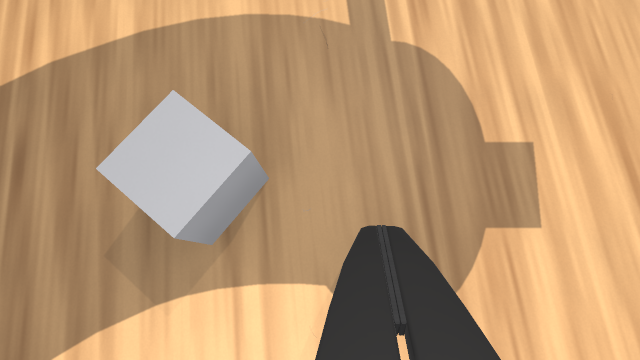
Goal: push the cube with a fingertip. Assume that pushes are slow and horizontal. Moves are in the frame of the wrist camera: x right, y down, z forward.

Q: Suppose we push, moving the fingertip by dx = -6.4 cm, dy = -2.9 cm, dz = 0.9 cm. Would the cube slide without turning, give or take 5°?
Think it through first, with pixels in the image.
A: The push goes from (380, 230) to (201, 147).
In the image, it goes mostly left.
The center of mass is at (194, 174). Projected to the push's height, it's at (198, 177).
The push's line passes above the center of mass.
Pushing left, above the center of mass, turns it counterclockwise.
Answer: No

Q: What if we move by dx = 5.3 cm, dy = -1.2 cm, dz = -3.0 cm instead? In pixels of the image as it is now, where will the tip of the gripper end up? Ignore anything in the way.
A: (610, 200)

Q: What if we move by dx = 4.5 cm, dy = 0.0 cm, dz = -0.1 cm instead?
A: (515, 231)

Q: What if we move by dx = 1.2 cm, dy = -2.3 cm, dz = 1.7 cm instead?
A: (404, 165)

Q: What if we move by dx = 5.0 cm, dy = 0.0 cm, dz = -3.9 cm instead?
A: (634, 256)
